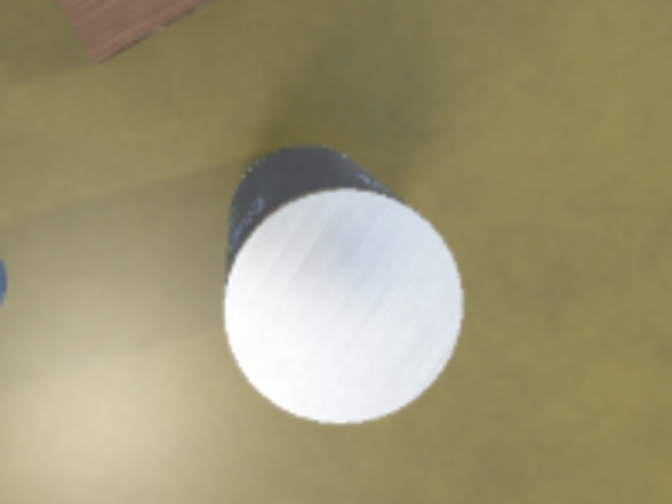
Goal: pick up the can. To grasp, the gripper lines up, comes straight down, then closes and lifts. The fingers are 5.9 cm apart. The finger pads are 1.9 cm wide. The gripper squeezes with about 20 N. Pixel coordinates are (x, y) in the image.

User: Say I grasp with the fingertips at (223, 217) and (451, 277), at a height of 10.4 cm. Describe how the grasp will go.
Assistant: It's held firmly, and lifts cleanly.
